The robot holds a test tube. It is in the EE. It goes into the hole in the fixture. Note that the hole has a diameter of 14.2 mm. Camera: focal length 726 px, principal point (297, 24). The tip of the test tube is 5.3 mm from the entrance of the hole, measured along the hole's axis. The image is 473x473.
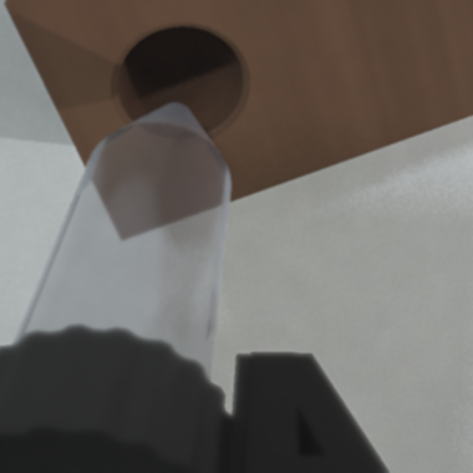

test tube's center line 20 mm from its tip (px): (143, 245)
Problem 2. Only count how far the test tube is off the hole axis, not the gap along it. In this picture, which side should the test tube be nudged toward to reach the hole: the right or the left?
It should be nudged toward the right.
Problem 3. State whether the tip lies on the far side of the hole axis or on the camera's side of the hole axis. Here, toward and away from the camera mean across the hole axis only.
far side
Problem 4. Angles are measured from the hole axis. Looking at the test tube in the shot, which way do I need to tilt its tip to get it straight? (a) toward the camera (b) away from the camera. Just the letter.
b
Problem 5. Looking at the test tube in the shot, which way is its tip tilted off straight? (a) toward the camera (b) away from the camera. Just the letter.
a
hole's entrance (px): (181, 86)
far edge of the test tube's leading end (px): (177, 129)
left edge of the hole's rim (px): (117, 93)
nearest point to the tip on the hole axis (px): (183, 109)
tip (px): (175, 116)
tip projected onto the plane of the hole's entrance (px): (174, 93)
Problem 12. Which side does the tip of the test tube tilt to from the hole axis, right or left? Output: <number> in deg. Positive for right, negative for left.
+10
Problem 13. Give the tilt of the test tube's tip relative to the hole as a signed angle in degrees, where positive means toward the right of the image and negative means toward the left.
+10°
